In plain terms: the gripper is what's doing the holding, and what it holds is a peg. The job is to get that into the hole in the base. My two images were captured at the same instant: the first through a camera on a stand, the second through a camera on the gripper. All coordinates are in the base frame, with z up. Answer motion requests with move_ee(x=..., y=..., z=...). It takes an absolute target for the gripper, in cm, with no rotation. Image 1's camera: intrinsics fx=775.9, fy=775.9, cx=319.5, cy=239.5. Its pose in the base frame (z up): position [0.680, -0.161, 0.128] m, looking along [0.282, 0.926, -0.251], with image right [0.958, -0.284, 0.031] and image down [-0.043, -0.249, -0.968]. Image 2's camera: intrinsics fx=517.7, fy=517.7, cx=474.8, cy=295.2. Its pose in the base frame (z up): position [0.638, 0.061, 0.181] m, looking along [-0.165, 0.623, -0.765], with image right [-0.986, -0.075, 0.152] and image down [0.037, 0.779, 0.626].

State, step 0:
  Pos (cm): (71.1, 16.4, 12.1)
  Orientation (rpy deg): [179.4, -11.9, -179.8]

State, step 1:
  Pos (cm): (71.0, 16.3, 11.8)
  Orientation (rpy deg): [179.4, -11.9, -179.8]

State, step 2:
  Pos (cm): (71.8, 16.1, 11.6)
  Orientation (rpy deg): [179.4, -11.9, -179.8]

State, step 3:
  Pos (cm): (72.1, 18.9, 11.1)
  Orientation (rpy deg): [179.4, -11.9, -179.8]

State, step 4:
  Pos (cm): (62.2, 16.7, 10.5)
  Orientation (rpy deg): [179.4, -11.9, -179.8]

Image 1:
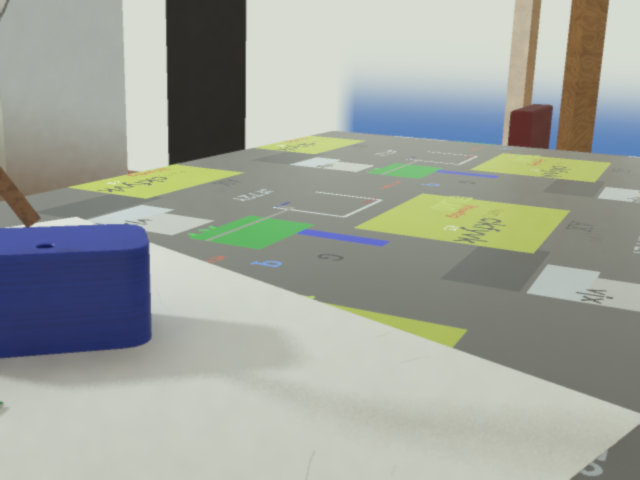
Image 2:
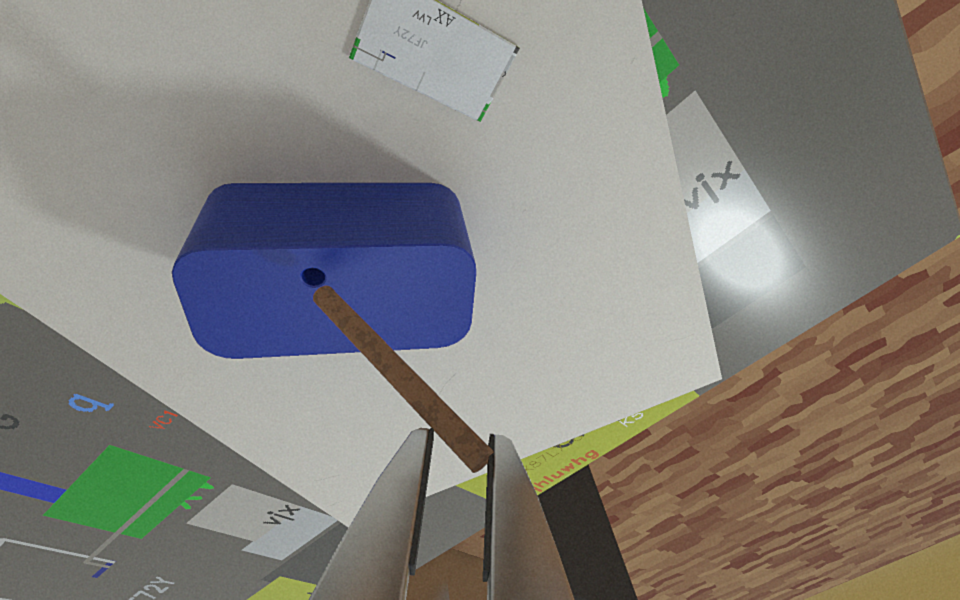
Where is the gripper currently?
(62.2, 16.7, 10.5)

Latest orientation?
[179.4, -11.9, -179.8]

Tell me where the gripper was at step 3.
(72.1, 18.9, 11.1)
